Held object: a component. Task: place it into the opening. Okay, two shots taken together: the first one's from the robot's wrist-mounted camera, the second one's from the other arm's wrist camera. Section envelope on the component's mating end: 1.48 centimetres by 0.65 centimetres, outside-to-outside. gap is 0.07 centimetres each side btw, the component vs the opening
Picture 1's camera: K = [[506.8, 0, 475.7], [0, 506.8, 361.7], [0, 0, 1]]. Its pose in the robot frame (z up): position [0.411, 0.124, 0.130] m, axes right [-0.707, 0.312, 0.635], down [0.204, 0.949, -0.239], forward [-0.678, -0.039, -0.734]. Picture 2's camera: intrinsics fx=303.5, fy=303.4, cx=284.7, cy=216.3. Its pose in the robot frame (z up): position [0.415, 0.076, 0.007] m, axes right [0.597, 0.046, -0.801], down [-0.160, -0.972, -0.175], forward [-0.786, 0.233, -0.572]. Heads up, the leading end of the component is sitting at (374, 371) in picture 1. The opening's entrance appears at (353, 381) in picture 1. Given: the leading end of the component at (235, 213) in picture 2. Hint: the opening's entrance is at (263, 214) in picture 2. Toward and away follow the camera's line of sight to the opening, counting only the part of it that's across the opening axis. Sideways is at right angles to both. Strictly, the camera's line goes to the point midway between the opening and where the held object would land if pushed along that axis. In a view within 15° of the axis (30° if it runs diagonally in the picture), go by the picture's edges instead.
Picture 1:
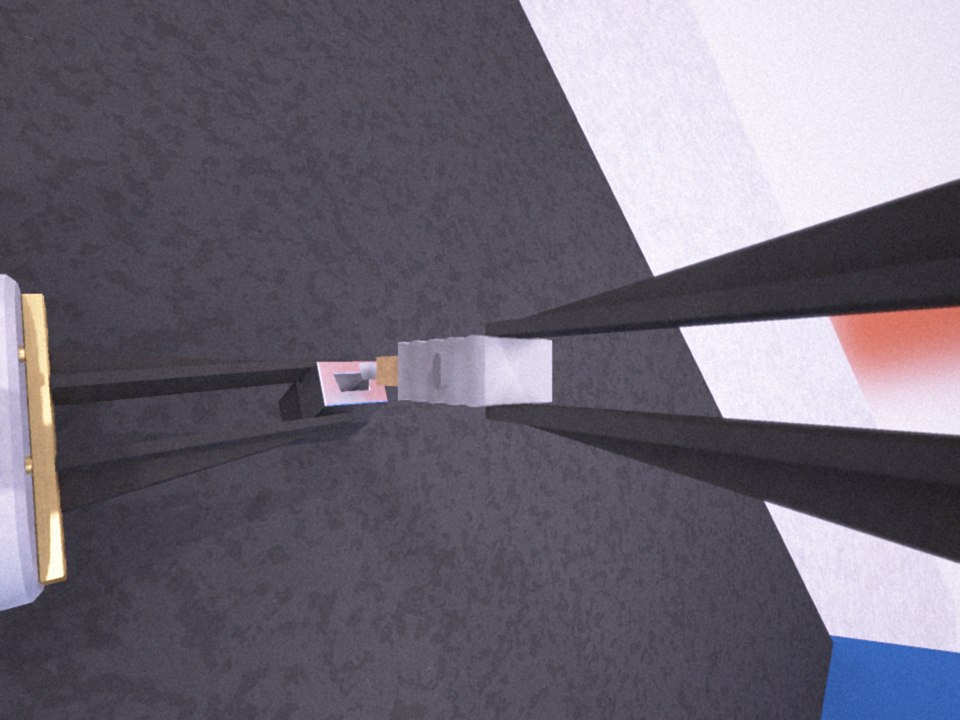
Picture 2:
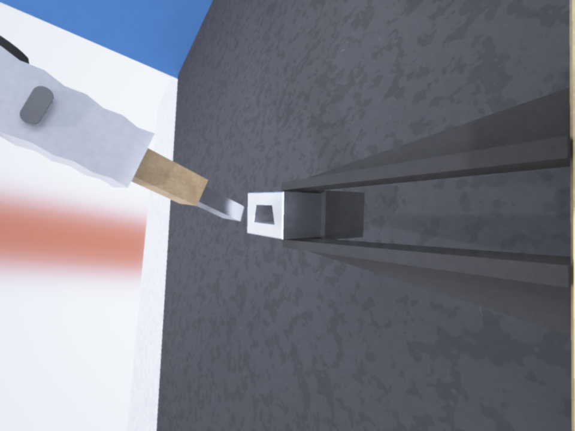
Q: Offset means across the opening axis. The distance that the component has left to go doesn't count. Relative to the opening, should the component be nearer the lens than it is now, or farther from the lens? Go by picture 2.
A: Nearer
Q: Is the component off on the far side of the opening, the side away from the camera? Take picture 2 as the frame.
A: Yes
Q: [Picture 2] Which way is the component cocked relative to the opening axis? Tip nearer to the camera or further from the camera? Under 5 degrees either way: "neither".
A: neither
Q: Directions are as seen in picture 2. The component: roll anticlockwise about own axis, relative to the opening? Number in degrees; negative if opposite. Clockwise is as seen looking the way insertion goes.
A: -2
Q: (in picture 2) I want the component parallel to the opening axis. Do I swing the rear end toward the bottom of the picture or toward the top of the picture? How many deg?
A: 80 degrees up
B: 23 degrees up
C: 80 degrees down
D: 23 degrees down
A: D
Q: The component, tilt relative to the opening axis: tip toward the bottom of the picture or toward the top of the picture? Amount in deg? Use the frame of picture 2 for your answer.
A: 23 degrees down
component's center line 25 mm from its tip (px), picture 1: (405, 371)
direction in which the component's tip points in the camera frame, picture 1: [-0.61, 0.01, 0.79]
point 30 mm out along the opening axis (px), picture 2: (197, 214)
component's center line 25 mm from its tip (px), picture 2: (182, 187)
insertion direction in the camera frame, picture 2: [0.80, -0.01, 0.61]
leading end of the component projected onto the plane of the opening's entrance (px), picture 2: (258, 213)
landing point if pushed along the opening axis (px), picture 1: (363, 382)
